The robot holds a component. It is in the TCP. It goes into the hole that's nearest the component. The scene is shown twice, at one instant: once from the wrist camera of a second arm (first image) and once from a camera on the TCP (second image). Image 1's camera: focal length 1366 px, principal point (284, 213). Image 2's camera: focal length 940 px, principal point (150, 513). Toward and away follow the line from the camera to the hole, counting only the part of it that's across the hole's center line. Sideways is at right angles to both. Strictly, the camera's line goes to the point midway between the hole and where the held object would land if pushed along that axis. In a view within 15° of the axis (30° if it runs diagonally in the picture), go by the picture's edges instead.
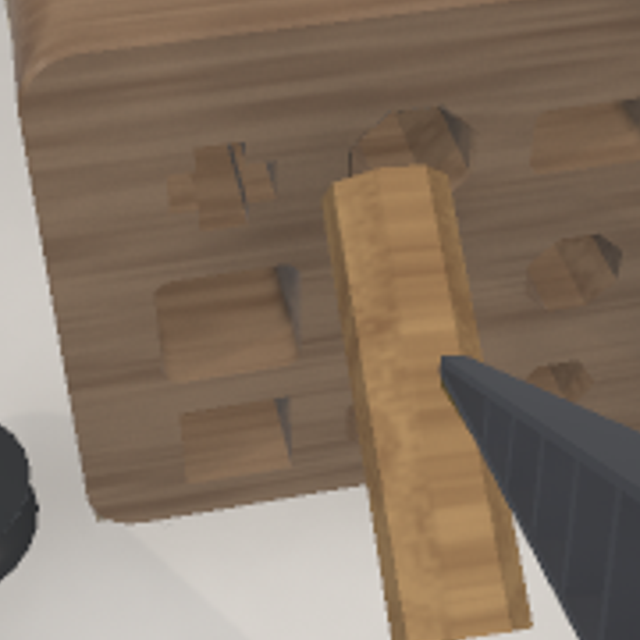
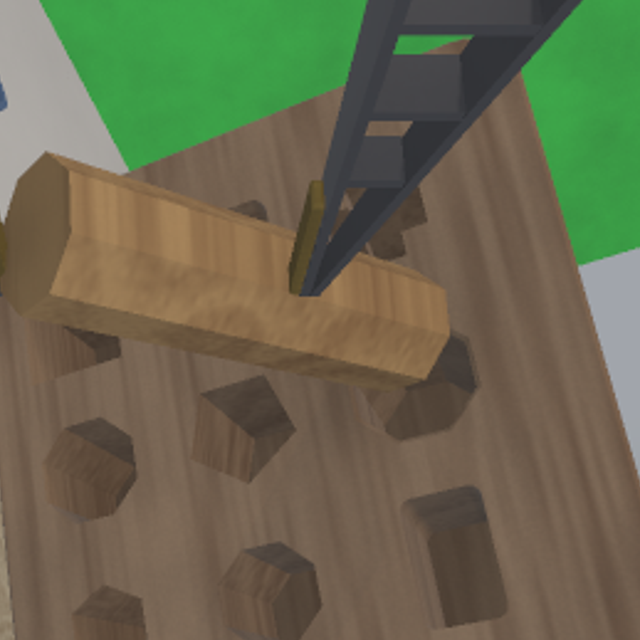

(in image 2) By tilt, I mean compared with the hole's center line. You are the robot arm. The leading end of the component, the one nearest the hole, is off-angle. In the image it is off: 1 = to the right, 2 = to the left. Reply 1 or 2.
1

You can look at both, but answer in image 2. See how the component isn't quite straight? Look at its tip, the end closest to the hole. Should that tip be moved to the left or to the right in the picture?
Left

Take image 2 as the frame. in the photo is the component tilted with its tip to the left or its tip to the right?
right

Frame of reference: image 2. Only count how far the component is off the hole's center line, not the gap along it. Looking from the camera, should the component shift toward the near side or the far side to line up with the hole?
Near side
